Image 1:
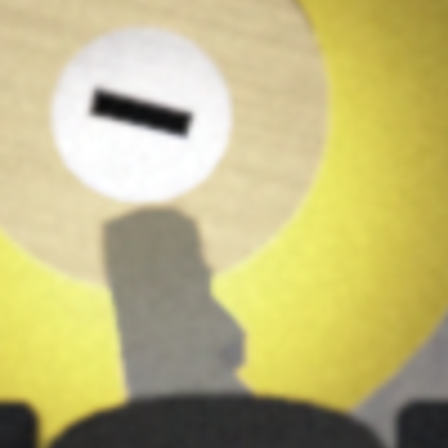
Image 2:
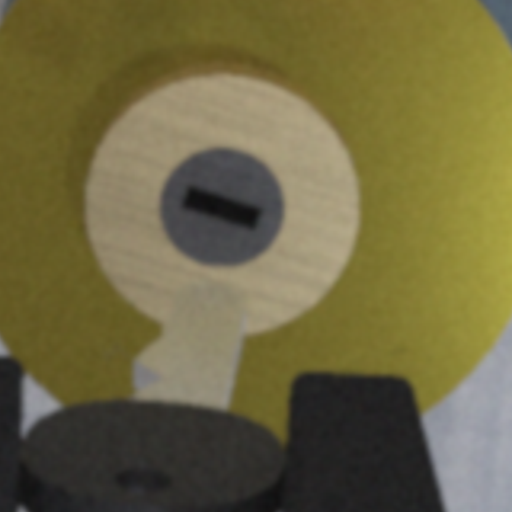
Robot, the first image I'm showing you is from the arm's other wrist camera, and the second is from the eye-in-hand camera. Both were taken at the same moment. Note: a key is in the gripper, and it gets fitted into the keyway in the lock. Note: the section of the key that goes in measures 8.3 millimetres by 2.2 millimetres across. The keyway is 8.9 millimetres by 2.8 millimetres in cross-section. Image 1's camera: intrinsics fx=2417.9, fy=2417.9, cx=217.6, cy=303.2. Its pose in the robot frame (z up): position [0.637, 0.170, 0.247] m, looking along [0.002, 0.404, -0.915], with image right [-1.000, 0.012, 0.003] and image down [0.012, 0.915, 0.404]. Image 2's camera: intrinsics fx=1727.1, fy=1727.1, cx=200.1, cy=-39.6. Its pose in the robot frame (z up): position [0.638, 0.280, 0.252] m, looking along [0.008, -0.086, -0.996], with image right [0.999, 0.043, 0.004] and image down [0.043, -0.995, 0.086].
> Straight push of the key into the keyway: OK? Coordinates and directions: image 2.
Not yet. Tilt the key's tail end 4° to the right and 4° further from the camera, pivoting on its leading end. Turn it 15° clockwise, as seen from its tail end. Shift the key 1.0 mm to the right and 0.9 mm further from the camera. Then guide it straight in.
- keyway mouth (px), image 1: (141, 114)
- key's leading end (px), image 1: (156, 220)
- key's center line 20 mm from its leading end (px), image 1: (181, 330)
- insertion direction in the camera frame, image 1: [-0.03, -0.31, 0.95]
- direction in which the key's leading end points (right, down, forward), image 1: [-0.10, -0.38, 0.92]
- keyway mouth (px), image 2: (222, 207)
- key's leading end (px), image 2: (207, 294)
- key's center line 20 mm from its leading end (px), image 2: (185, 364)
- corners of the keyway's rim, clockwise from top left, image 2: (188, 184), (263, 208), (255, 231), (180, 207)
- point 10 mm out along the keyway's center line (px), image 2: (220, 238)
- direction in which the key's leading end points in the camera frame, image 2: [0.10, -0.11, 0.99]
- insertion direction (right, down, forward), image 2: [0.03, -0.18, 0.98]
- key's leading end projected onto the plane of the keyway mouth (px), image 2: (213, 200)
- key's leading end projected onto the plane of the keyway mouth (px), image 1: (154, 124)
